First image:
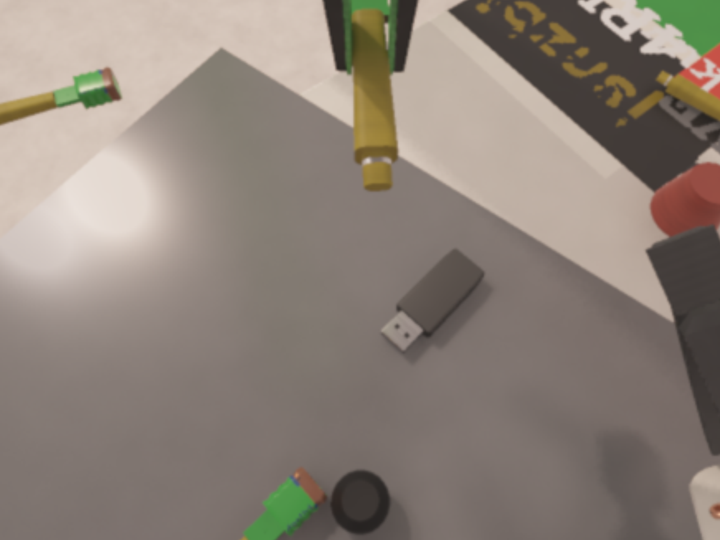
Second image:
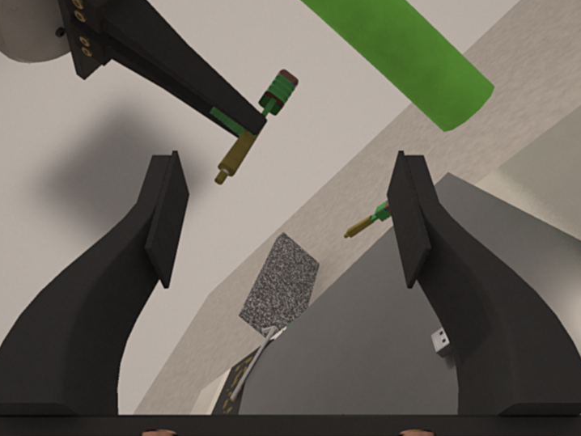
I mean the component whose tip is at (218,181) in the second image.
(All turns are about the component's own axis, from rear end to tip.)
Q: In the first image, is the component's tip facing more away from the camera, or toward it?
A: Toward

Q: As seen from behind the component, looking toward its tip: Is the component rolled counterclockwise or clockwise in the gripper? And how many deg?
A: Counterclockwise, 1°
